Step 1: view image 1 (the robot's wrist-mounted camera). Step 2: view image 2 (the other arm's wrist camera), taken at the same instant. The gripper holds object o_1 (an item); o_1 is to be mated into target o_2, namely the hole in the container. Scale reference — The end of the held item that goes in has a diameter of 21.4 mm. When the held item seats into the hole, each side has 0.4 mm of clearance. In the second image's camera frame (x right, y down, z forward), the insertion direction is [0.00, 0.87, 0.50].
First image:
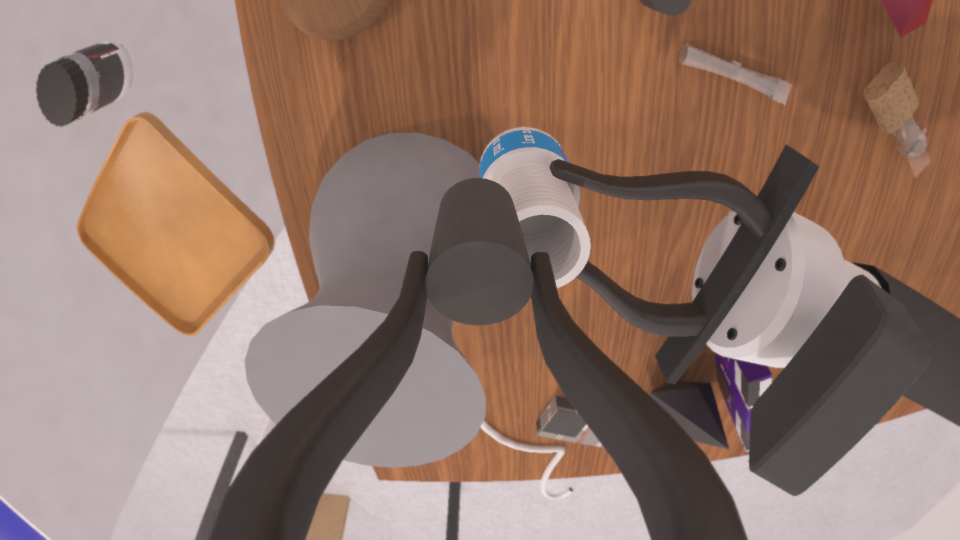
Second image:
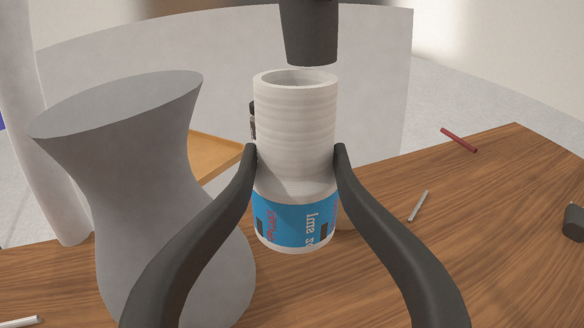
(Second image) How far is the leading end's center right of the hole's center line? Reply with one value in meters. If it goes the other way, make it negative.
+0.006
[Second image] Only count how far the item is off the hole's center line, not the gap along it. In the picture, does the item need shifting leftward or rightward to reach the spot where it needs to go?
It needs shifting leftward.
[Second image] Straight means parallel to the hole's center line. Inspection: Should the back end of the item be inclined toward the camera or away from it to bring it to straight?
The back end should be inclined 3° away from the camera.
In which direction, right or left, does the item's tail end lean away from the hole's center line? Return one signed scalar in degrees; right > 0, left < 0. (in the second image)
-4
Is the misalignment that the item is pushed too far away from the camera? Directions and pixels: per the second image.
Yes
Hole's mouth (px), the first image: [541, 250]
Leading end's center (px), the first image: [476, 211]
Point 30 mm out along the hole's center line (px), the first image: [555, 318]
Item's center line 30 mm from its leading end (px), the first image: [479, 285]
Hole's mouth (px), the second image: [295, 77]
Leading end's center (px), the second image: [312, 60]
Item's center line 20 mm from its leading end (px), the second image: [309, 10]
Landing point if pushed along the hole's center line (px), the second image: [311, 64]
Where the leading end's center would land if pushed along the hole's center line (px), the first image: [477, 208]
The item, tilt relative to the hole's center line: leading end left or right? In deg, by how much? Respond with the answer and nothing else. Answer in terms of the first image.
Left, 1°
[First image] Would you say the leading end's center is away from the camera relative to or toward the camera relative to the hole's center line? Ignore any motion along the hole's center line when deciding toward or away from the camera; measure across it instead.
Toward
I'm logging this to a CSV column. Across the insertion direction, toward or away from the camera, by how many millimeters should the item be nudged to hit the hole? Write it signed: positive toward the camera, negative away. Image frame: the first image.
-15
